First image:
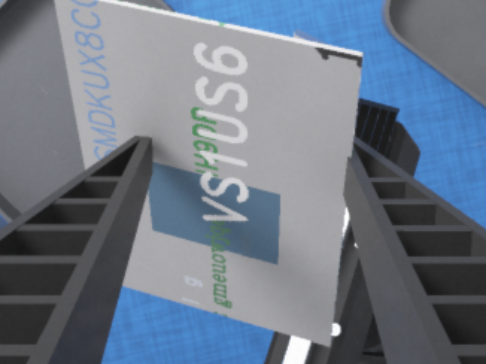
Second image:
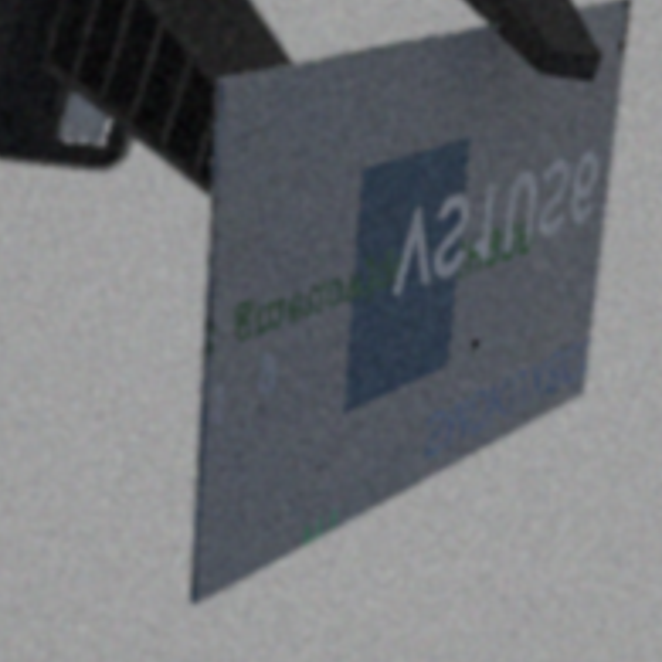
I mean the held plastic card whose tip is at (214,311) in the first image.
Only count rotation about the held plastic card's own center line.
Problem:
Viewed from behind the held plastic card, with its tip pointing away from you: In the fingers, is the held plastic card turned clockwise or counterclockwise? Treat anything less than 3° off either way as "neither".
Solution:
clockwise
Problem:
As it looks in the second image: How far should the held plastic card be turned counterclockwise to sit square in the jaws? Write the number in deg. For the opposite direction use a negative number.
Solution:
-18
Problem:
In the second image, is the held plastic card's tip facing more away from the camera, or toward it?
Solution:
toward
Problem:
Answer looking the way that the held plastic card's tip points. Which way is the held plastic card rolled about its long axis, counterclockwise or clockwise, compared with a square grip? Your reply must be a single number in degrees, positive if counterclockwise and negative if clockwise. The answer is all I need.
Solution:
-18
